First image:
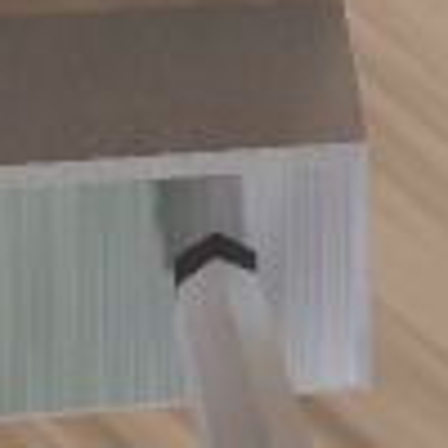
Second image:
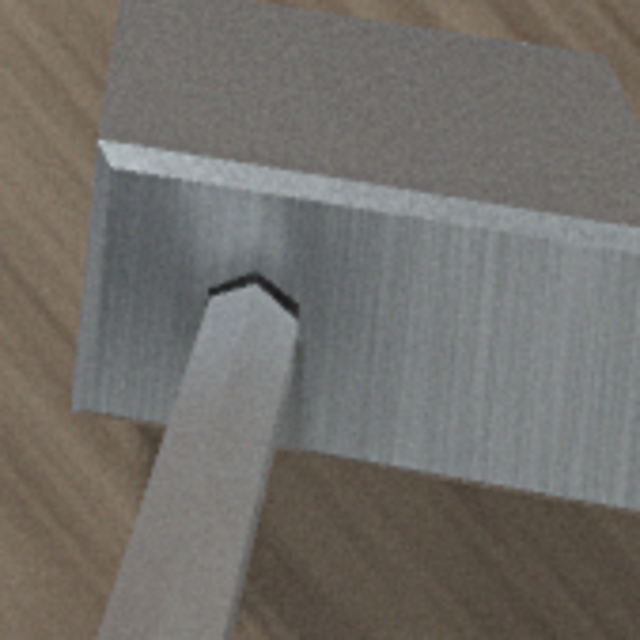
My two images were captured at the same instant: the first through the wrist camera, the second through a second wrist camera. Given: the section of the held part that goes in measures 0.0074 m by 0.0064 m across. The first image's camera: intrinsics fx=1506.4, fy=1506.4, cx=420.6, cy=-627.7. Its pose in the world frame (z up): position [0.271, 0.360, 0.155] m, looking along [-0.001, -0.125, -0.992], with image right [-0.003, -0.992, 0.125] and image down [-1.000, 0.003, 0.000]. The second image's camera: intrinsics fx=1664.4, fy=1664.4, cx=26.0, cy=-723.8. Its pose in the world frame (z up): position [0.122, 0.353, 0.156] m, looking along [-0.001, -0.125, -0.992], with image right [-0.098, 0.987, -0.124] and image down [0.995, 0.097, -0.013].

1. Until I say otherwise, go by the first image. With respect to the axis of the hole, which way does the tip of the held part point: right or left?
left
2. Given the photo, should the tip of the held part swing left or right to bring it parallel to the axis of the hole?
right
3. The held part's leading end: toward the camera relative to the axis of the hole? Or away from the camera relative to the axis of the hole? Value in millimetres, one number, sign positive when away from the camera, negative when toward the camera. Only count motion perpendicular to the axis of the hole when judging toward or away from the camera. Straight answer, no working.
0.6
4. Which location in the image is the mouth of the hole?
(215,278)
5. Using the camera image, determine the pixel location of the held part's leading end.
(215,300)
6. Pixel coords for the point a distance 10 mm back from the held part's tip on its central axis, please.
(237,379)
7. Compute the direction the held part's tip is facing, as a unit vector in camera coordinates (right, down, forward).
[-0.29, 0.00, 0.96]
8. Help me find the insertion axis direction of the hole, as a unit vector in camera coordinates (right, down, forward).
[-0.12, 0.00, 0.99]
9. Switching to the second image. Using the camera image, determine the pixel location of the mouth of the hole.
(251,322)
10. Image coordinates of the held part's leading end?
(252,331)
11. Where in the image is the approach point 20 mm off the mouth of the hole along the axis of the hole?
(254,519)
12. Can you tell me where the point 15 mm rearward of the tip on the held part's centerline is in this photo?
(214,465)
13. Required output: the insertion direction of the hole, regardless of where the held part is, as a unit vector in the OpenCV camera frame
[0.12, 0.01, 0.99]
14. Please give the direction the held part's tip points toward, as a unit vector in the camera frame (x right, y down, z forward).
[0.29, 0.03, 0.96]
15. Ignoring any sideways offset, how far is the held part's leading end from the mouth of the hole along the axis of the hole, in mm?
1.9 mm
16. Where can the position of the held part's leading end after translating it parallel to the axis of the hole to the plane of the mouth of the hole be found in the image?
(252,315)
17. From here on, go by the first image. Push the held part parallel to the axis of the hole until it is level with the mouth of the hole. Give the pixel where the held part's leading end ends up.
(215,285)
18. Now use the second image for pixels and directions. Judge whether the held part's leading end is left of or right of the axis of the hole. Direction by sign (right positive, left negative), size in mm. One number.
0.1
